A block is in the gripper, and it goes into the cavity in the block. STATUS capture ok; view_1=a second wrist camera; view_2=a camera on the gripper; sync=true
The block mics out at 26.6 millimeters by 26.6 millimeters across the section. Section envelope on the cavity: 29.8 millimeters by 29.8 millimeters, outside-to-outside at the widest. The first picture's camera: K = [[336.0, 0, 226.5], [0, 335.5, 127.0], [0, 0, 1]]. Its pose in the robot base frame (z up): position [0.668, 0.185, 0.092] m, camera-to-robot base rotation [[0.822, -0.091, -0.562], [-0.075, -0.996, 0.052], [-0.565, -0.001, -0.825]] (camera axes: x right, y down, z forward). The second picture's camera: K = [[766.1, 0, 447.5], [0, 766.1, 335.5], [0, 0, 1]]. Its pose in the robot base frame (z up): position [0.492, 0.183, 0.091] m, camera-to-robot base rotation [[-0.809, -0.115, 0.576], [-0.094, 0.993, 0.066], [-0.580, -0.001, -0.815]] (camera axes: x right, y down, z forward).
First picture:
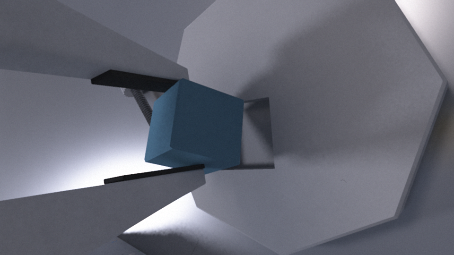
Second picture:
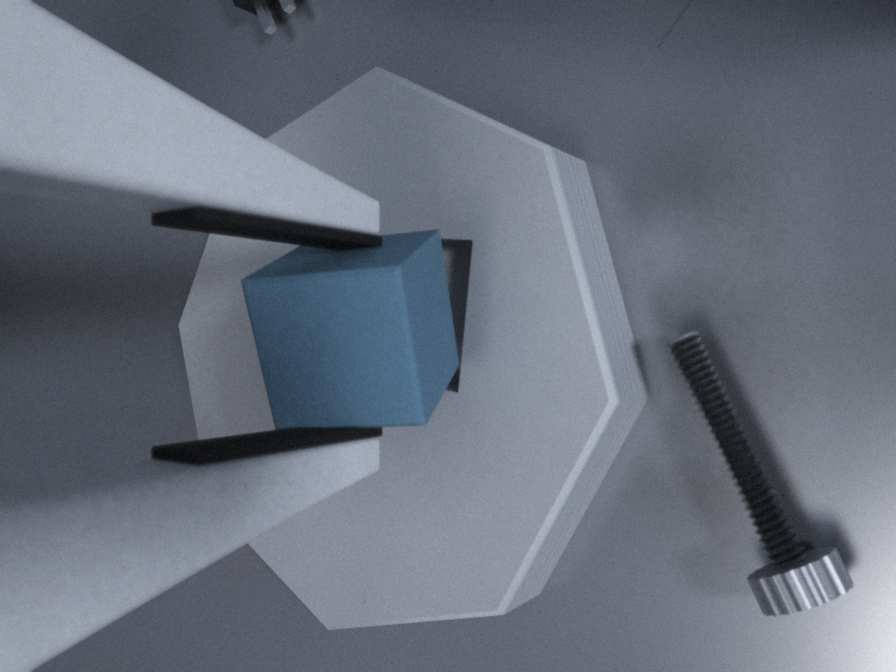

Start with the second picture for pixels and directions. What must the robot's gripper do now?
Tilt the block's back end 18° toward the top of the picture and 23° to the far side, pivoting on its leading end. Roll it 7° clockwise, as seen from its back end. Move the block 1.2 mm toward the bottom of the picture and 2.2 mm to the far side. Then push it straight in.
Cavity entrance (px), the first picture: (241, 135)
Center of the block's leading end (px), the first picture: (224, 139)
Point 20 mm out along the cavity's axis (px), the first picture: (213, 136)
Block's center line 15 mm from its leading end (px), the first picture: (192, 130)
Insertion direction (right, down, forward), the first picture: [0.56, 0.00, 0.83]
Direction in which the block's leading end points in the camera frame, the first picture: [0.84, 0.25, 0.48]
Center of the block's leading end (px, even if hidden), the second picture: (384, 302)
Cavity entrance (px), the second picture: (405, 309)
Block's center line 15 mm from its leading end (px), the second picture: (359, 327)
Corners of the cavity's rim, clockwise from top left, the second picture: (358, 234), (472, 240), (458, 392), (346, 371)
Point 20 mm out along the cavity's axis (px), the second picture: (337, 306)
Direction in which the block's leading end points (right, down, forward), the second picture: [0.21, -0.33, 0.92]
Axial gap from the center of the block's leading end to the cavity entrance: 9.6 mm
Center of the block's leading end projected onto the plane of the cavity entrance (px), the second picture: (414, 304)
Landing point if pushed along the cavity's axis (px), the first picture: (237, 138)
